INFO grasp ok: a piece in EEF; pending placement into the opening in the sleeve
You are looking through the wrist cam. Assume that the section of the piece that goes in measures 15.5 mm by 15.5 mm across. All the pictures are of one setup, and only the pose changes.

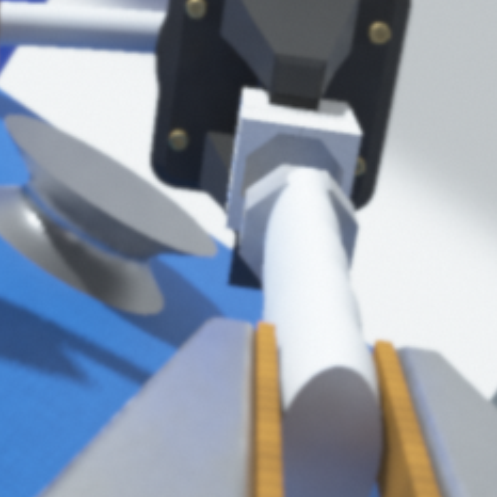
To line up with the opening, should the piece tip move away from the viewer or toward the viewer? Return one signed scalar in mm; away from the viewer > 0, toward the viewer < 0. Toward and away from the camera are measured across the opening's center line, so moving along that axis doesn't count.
0
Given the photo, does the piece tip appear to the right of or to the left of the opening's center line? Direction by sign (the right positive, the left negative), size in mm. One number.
0
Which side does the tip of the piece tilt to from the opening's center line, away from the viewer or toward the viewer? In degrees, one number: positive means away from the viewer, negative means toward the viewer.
0.0
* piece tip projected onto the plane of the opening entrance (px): (291, 182)

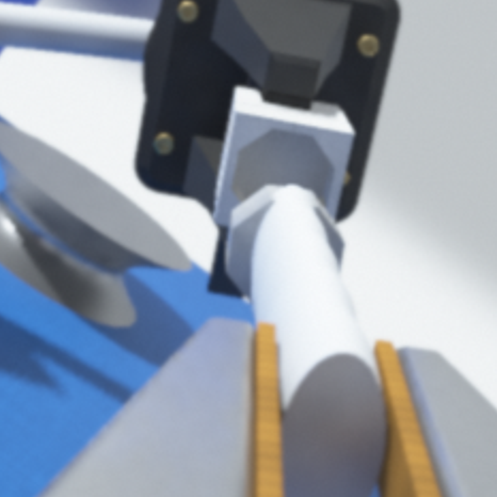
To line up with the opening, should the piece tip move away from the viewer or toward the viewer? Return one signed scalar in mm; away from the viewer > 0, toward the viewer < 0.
-4
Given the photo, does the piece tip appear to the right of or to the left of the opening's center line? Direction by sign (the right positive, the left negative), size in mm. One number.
-2
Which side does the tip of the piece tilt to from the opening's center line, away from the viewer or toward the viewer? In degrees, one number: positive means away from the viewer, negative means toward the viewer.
1.9
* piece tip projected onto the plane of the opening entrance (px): (276, 203)

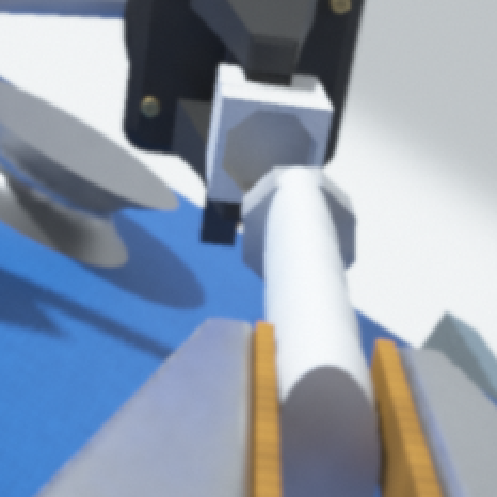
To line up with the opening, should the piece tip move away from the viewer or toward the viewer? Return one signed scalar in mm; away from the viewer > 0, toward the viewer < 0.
0
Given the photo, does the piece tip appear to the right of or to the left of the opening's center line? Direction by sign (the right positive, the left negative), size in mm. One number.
2
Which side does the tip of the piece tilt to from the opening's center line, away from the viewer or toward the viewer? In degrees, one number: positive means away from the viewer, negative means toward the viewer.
4.5
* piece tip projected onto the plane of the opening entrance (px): (278, 150)

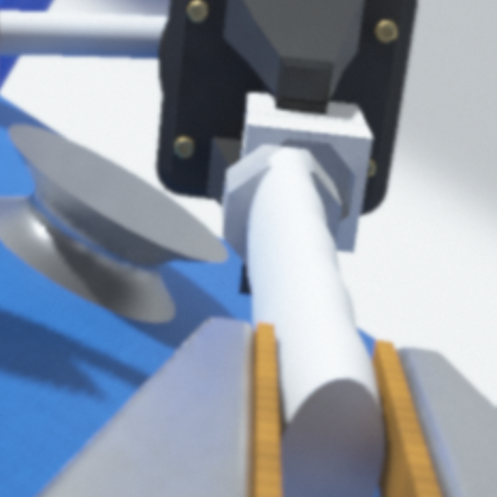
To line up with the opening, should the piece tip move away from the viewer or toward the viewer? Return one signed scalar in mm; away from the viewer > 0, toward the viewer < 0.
3
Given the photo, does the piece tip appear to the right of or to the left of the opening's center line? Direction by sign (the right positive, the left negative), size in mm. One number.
-4
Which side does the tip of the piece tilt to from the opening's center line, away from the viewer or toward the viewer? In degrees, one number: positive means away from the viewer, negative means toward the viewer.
-4.4
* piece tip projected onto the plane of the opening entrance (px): (275, 172)

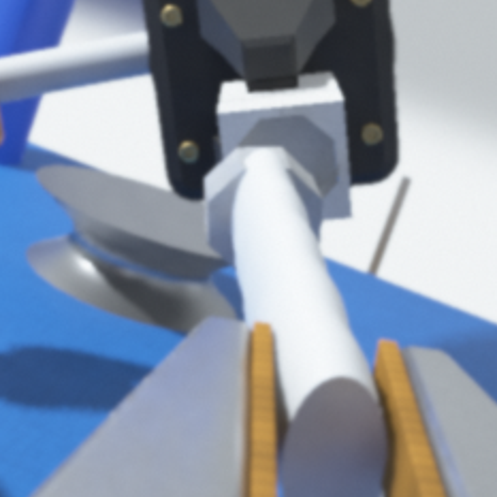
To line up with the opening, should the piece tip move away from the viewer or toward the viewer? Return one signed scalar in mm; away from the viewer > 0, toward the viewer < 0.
-1
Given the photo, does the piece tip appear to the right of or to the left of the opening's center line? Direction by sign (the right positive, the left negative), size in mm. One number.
-5
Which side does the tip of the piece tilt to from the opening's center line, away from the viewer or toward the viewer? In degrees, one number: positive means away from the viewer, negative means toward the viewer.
-4.3
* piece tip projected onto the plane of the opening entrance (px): (257, 172)

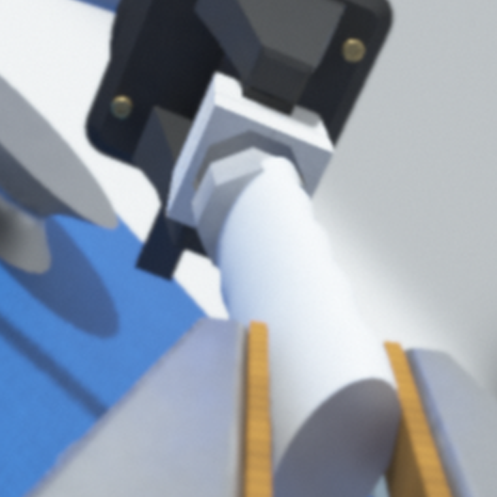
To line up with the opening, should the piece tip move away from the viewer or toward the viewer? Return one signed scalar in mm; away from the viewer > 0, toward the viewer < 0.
0
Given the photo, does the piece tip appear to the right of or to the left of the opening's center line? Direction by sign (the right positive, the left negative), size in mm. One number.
0
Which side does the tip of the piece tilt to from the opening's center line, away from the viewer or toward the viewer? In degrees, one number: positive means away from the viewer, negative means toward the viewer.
-2.5
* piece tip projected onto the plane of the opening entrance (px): (247, 186)

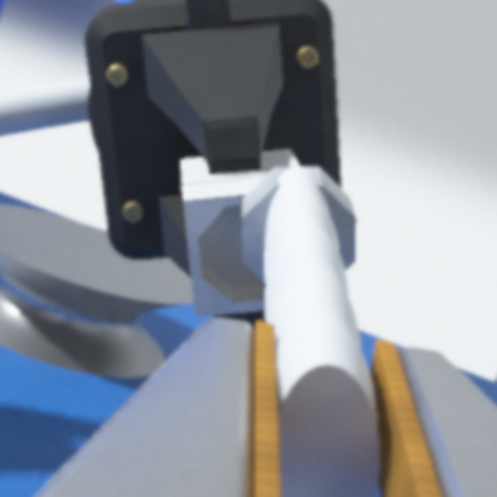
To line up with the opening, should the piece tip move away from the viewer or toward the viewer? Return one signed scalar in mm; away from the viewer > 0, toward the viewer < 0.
6
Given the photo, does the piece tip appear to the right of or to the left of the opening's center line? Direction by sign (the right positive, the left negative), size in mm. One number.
8
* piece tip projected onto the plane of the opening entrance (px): (290, 202)

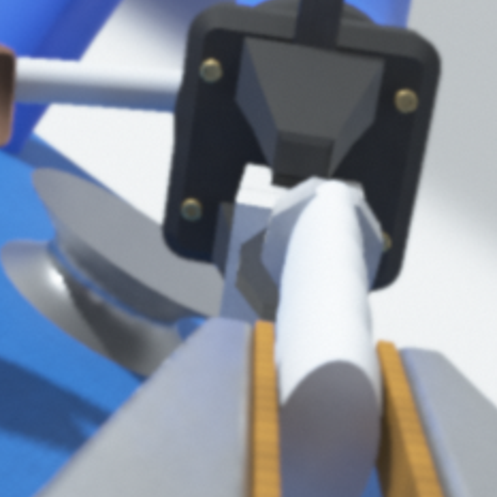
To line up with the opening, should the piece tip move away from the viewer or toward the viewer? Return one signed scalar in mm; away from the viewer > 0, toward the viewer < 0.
7
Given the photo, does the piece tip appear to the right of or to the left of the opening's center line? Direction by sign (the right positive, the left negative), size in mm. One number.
4
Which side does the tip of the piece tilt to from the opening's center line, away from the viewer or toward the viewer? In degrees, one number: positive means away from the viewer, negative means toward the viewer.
-0.3
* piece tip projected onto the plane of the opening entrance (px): (321, 230)
